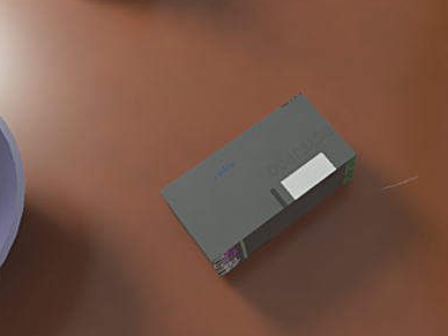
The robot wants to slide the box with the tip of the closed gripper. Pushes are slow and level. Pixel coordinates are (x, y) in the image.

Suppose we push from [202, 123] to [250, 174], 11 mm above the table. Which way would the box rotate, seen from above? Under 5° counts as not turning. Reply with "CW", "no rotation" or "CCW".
no rotation
